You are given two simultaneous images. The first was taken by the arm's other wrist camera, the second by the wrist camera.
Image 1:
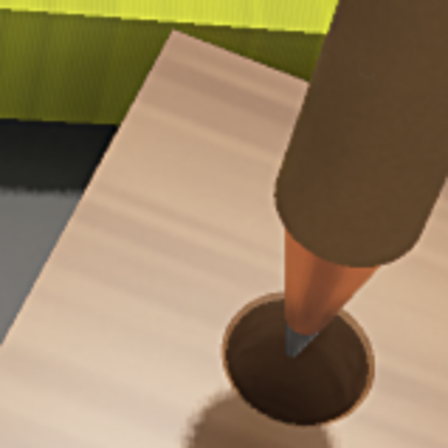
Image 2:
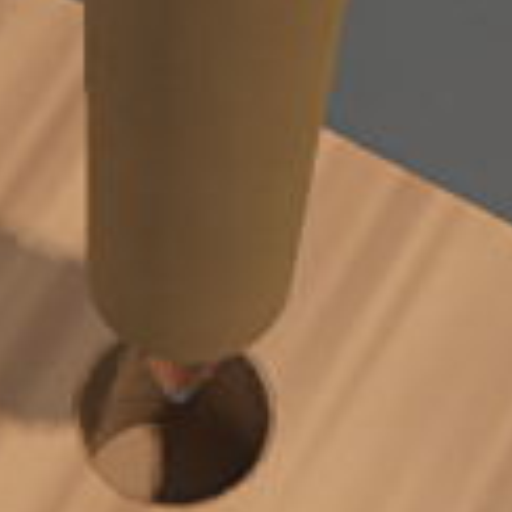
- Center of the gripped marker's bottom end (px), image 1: (291,350)
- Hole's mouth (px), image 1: (299,357)
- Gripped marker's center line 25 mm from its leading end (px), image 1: (342,224)
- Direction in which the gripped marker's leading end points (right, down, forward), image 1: [-0.29, 0.67, 0.68]
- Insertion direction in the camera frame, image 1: [-0.29, 0.67, 0.68]
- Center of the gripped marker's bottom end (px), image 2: (177,394)
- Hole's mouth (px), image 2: (174,412)
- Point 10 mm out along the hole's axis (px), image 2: (178,372)
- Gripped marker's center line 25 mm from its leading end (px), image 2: (187,285)
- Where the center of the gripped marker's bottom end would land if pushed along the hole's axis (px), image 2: (176,399)
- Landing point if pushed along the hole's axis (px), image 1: (289,357)
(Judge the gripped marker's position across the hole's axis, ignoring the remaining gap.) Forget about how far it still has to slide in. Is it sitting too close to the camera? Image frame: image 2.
No
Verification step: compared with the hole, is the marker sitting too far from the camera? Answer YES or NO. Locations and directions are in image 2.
YES
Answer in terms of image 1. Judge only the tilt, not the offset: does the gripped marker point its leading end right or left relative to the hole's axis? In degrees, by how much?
0°
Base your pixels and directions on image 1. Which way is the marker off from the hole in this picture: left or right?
left
